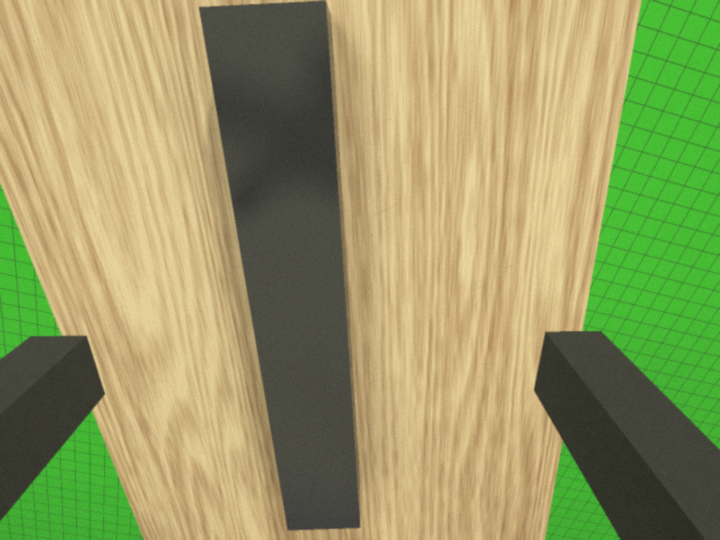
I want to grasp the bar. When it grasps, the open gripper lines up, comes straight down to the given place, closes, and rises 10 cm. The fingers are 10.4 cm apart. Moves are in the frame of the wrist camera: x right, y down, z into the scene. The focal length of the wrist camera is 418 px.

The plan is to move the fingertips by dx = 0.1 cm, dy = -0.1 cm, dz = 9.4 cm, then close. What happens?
It's held firmly, and lifts cleanly.

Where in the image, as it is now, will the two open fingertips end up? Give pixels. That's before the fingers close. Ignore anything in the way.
[228, 314] and [453, 312]

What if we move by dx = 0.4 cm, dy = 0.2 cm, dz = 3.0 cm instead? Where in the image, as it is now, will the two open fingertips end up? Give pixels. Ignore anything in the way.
[174, 347] and [509, 344]

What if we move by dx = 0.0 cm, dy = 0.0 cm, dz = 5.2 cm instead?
[188, 331] and [476, 328]

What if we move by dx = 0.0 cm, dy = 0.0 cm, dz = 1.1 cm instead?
[123, 353] and [519, 350]

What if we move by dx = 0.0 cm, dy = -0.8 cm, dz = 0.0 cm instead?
[99, 327] and [537, 323]

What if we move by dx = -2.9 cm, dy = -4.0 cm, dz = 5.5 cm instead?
[114, 220] and [395, 218]

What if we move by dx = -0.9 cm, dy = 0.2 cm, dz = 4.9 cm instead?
[160, 338] and [454, 335]
